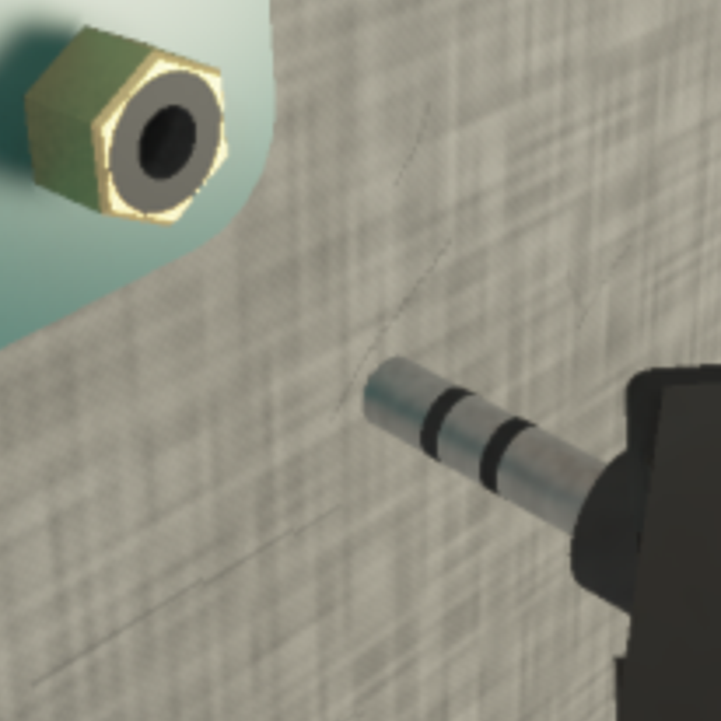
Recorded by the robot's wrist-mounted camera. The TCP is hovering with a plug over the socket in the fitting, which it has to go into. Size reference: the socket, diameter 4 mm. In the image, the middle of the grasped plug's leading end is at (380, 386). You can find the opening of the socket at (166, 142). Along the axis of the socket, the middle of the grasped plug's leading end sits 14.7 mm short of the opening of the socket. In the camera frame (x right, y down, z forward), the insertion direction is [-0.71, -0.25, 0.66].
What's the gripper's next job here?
Tilt the plug's tail end 2 degrees up in the image, pivoting on its tip. Shift the plug 7 mm up in the image and 5 mm towards the camera. Then guide it straight in.

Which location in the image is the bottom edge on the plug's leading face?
(369, 409)

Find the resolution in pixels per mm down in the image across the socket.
19.6

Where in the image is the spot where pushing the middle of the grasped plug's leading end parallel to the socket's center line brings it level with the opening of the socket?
(173, 287)
